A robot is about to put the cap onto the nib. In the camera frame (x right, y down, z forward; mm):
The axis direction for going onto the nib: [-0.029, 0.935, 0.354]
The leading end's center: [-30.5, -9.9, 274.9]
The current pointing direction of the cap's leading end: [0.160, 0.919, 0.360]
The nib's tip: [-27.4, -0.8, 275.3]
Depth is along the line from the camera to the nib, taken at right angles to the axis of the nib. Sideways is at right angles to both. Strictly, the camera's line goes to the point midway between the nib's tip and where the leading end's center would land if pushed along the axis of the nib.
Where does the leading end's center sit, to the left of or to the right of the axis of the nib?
Left
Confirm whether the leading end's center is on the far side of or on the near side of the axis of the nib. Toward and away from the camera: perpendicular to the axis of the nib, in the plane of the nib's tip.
Far side
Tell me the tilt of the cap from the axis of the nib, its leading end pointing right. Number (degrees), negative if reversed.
10.9
